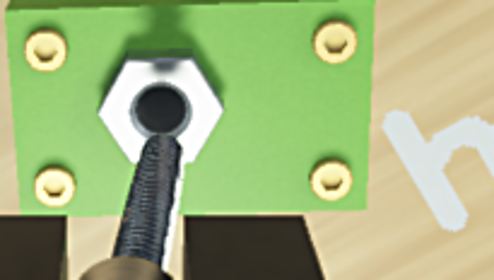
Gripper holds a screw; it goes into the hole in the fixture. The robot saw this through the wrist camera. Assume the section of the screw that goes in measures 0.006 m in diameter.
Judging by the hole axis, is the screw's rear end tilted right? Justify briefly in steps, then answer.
Leading end at x=162, y=153
30 mm back along its center line: x=137, y=269
If it were straight, that would be at x=163, y=262
The difference has a component of 26.9 px left
At about 9.71 px/mm, that's 26.9 / 9.71 = 2.8 mm
Its rear end leans asin(2.8 / 30) = 5° that way, so its leading end points right
So: No
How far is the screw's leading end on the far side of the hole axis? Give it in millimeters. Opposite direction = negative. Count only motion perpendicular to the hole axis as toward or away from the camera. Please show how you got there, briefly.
Leading end at x=162, y=153, hole at x=160, y=112
Gap along the axis ≈ 13.4 mm
Pushed straight in, it lands at x=162, y=116
Its miss has a component of 4.4 px away from the camera
Scale that way ≈ 6.84 px/mm
Offset = 4.4 / 6.84 = 0.6 mm
So: 0.6
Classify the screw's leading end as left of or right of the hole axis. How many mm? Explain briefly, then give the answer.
Leading end at x=162, y=153, hole at x=160, y=112
Gap along the axis ≈ 13.4 mm
Pushed straight in, it lands at x=162, y=116
Its miss has a component of 1.7 px right
Scale that way ≈ 7.28 px/mm
Offset = 1.7 / 7.28 = 0.2 mm
So: 0.2 mm right
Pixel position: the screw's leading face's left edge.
x=140, y=152
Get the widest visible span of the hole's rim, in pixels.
52
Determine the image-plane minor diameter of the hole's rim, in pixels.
48
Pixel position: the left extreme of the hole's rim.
x=135, y=112
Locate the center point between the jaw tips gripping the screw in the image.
x=125, y=272
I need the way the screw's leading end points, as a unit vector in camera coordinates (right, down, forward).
[0.12, -0.39, 0.92]
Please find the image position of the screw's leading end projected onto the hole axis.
x=161, y=148
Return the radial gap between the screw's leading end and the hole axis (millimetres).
0.7
